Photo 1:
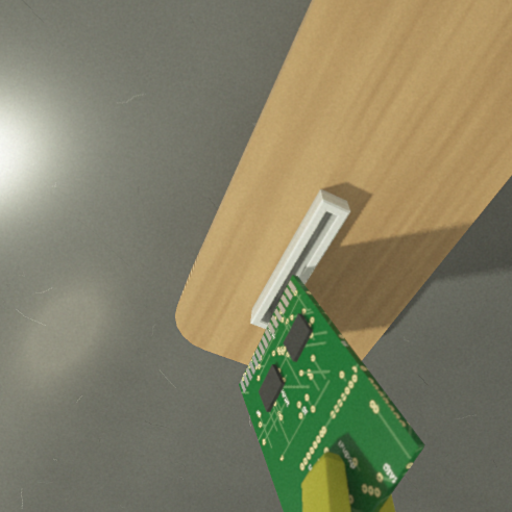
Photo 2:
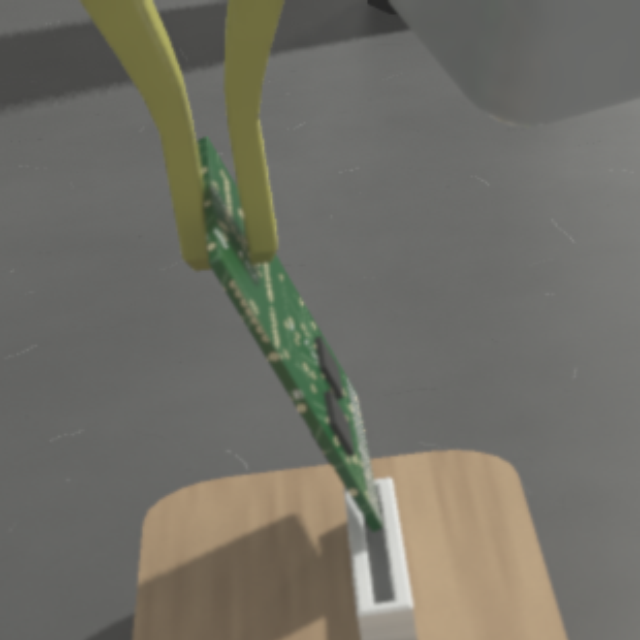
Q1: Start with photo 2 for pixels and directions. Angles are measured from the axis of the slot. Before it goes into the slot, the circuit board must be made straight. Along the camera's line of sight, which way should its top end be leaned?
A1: Away from the camera
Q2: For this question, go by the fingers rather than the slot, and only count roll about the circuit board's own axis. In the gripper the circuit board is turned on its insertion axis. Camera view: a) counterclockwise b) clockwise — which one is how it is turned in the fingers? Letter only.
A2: a
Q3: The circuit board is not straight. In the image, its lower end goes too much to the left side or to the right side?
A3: right
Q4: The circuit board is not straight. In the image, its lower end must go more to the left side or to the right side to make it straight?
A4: left
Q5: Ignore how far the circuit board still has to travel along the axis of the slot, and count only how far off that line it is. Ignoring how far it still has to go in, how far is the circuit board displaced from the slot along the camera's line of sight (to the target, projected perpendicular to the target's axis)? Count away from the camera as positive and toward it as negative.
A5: +16.3 mm
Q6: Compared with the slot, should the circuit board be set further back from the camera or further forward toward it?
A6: Further forward
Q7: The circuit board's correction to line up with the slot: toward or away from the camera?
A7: Toward
